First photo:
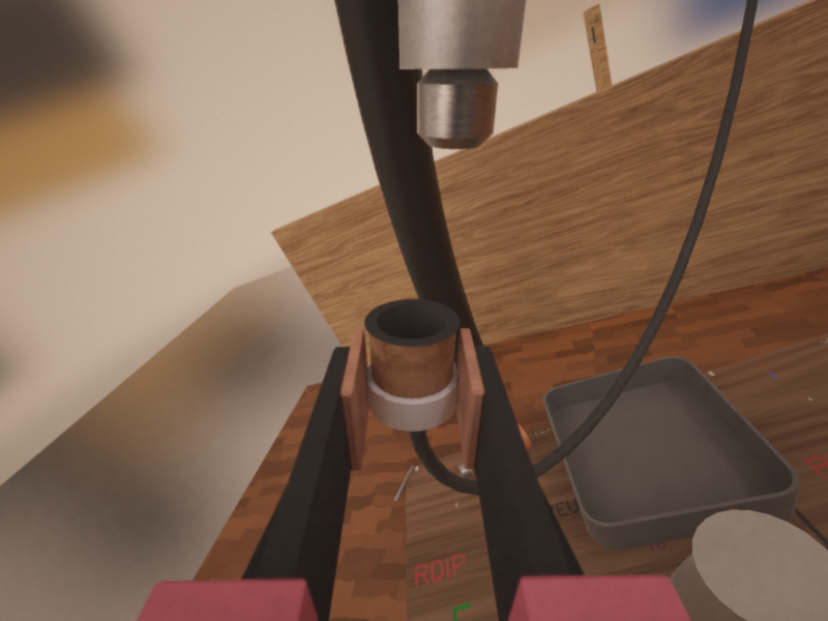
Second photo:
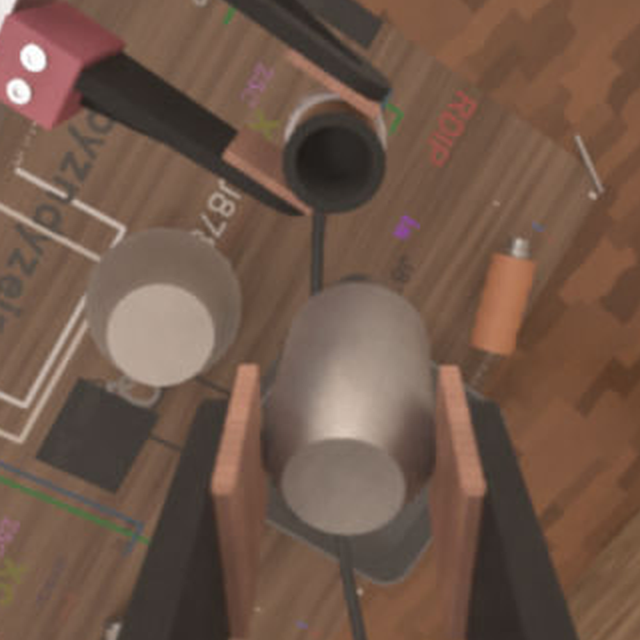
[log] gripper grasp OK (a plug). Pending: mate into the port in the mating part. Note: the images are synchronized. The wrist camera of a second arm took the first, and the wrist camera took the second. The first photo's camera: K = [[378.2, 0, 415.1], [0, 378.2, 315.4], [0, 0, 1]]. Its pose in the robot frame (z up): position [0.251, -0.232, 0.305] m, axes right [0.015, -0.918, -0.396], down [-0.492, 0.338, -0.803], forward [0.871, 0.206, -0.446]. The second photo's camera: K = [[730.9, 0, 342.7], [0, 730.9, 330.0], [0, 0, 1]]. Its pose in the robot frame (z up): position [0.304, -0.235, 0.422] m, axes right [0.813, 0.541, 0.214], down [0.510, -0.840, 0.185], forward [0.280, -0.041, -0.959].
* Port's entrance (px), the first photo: [412, 320]
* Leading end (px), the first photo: [454, 144]
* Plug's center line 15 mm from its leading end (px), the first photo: [458, 62]
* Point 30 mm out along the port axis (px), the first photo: [411, 187]
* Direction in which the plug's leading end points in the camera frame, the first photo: [0.00, 0.84, 0.55]
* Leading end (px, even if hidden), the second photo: [362, 309]
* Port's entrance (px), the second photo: [334, 164]
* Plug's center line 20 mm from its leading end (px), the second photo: [356, 365]
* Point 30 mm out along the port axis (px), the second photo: [330, 216]
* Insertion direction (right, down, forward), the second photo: [0.01, -0.51, 0.86]
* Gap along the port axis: 36.7 mm
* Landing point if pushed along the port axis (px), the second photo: [359, 231]
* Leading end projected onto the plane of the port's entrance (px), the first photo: [447, 295]

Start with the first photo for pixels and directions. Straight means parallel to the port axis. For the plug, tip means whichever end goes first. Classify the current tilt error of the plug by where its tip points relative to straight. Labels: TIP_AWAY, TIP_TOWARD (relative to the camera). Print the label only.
TIP_AWAY

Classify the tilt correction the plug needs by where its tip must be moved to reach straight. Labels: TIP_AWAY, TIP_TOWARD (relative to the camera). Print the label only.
TIP_TOWARD

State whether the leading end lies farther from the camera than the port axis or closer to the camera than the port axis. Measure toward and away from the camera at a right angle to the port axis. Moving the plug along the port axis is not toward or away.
Farther

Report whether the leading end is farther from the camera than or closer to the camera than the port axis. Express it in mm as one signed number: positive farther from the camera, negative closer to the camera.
13.9

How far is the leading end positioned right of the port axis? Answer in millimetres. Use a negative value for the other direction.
8.8
